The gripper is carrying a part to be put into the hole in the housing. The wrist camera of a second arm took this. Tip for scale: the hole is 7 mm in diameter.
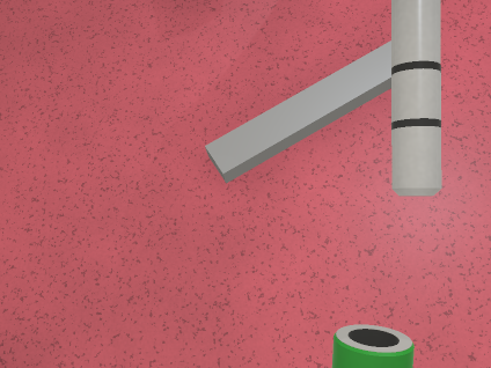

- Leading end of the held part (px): (416, 195)
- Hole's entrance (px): (373, 337)
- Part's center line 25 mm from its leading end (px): (415, 12)
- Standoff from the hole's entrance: 20.2 mm
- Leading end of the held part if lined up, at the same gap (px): (382, 194)
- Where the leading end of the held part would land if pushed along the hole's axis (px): (406, 339)

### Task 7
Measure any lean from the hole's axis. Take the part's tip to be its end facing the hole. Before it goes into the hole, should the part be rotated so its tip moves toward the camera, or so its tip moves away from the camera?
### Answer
It should be rotated so its tip moves away from the camera.

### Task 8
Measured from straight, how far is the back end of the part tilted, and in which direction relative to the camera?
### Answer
7°, away from the camera

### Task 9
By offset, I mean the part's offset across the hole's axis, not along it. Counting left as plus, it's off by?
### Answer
-4.4 mm

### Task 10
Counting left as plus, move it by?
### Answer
4.4 mm

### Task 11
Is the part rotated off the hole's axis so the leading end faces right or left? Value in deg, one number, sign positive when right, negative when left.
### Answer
4
